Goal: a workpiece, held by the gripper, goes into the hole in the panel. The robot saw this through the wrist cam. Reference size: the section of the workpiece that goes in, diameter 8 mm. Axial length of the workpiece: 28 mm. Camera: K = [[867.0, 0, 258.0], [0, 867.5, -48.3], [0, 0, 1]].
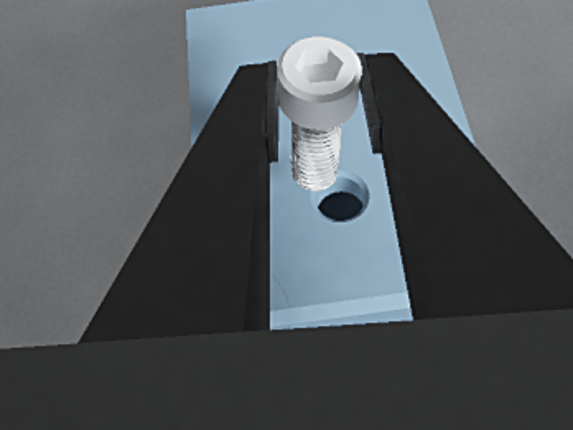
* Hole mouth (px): (339, 195)
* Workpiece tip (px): (314, 171)
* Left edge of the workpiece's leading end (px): (291, 172)
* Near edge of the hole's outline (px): (342, 217)
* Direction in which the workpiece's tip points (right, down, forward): [0.02, 0.73, 0.69]
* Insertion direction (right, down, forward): [0.11, 0.73, 0.67]
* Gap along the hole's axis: 8.1 mm
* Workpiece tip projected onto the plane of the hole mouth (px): (317, 197)

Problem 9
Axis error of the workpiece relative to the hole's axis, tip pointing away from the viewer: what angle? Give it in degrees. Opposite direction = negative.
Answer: 1

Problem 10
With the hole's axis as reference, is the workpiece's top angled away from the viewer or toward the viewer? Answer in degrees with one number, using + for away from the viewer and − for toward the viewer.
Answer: -1

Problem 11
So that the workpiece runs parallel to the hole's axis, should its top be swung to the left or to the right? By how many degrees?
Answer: Left, 5 degrees
